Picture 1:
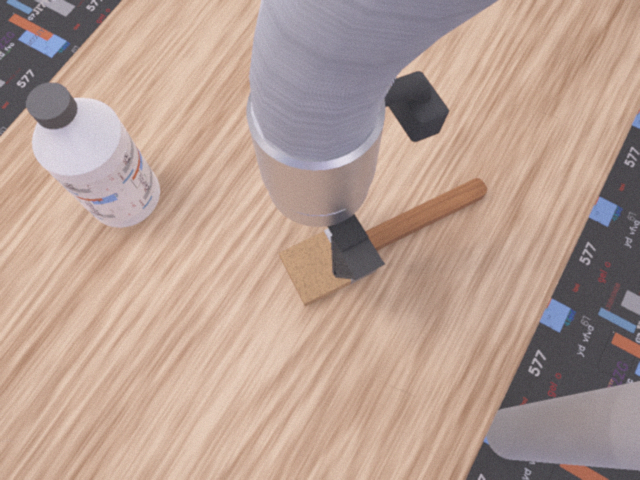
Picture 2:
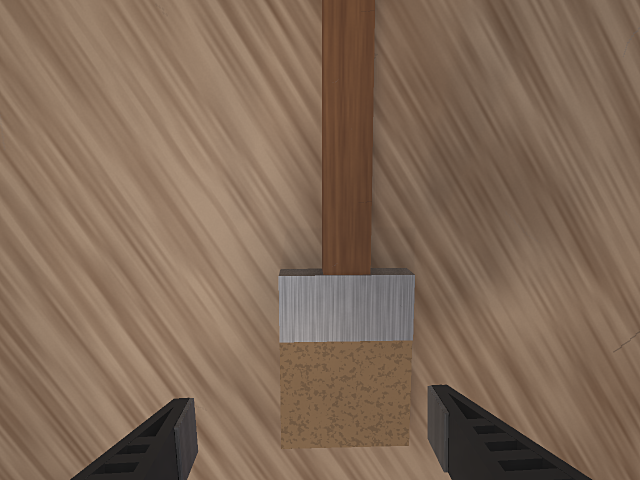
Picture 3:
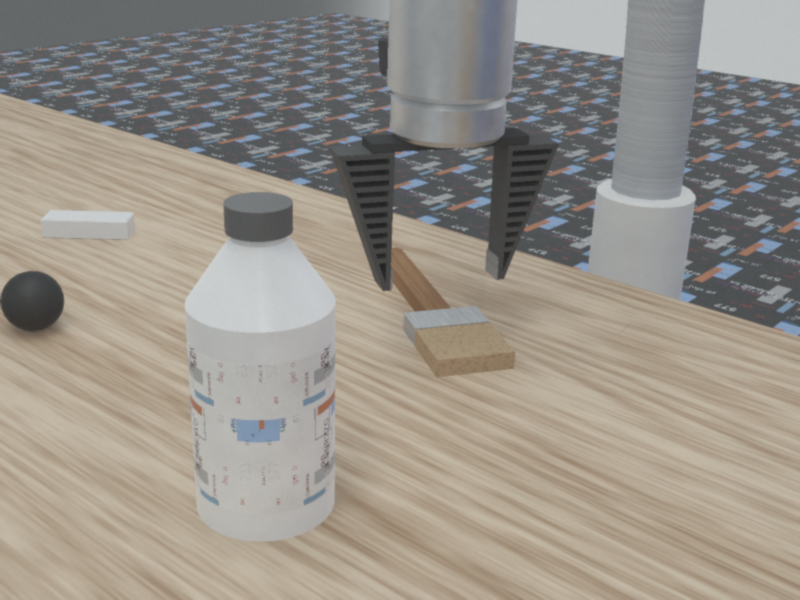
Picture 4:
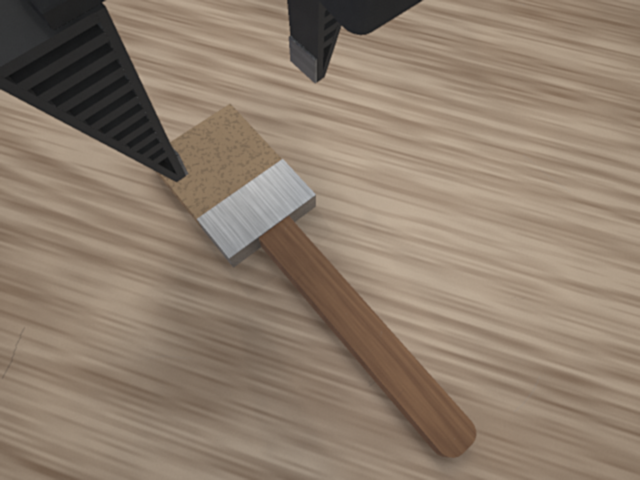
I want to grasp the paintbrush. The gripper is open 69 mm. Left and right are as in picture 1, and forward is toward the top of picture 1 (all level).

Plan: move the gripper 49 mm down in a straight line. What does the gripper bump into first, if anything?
The paintbrush
